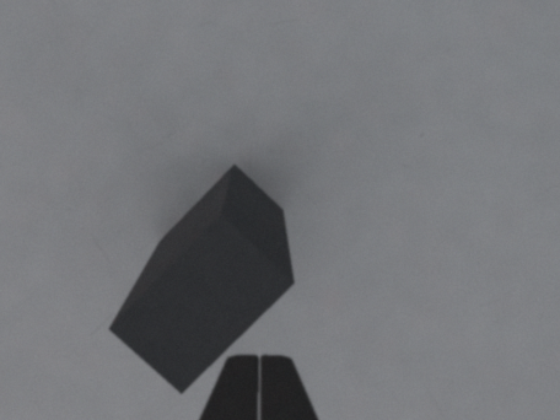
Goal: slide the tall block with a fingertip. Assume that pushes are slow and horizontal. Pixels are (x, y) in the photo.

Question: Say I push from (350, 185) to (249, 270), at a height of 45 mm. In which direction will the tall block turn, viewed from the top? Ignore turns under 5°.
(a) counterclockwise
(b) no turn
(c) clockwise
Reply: c
